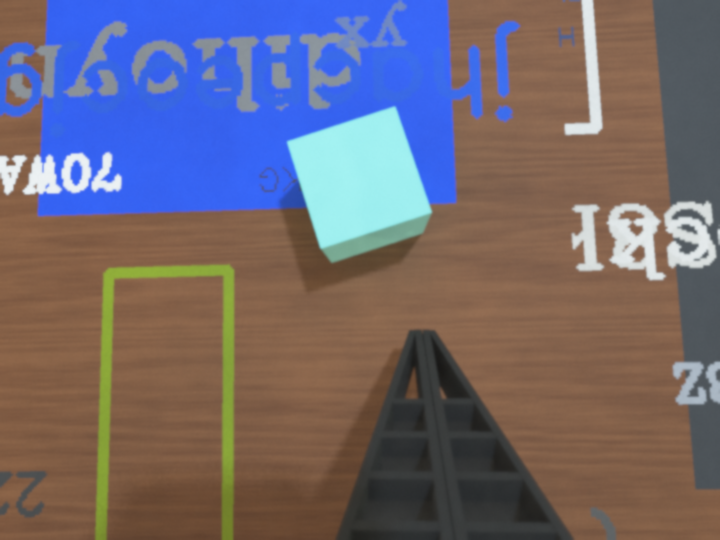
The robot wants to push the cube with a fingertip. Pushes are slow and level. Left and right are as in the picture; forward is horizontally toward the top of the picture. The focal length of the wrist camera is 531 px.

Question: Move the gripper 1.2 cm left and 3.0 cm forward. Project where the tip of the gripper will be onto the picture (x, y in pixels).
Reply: (375, 229)

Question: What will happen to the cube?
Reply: It slides along with almost no turn.
